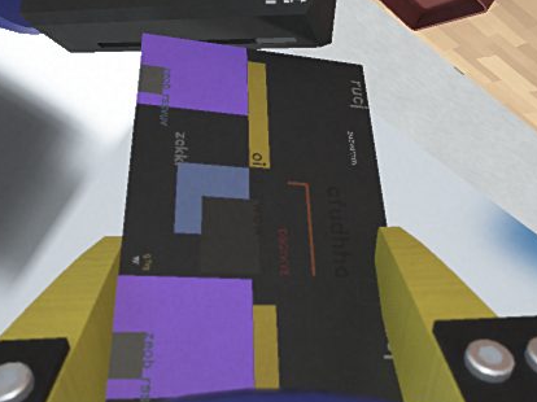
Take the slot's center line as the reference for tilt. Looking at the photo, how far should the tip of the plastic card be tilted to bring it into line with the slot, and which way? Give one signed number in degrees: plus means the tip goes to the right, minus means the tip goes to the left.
6°
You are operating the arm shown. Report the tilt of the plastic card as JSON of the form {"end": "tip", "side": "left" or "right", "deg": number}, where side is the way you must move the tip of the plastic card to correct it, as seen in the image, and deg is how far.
{"end": "tip", "side": "right", "deg": 6}
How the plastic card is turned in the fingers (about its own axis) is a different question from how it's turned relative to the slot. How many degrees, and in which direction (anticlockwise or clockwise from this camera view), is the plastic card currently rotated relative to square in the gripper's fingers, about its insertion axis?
12°, clockwise
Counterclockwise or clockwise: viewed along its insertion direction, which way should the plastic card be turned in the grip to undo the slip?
It should be turned counterclockwise in the grip.
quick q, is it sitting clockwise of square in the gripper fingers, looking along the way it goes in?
yes
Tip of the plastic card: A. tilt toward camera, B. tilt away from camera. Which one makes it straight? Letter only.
A
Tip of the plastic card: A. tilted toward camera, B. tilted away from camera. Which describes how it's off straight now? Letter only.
B
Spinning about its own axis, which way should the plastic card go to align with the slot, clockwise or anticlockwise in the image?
It should go anticlockwise.
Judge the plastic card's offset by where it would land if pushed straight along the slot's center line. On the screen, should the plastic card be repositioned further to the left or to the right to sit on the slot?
It should be repositioned further to the left.
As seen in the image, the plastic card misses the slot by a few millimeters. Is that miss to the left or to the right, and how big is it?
To the right, 16 mm
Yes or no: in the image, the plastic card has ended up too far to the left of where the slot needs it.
No
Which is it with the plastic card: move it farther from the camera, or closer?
Move it farther from the camera, 9 mm.
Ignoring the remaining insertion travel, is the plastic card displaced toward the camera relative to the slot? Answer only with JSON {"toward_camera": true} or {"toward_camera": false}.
{"toward_camera": true}
